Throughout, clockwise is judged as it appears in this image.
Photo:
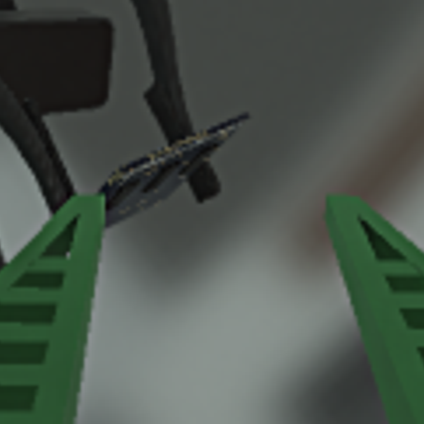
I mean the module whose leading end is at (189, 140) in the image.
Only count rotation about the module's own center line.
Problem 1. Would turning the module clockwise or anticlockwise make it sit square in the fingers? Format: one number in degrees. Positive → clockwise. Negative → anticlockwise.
10
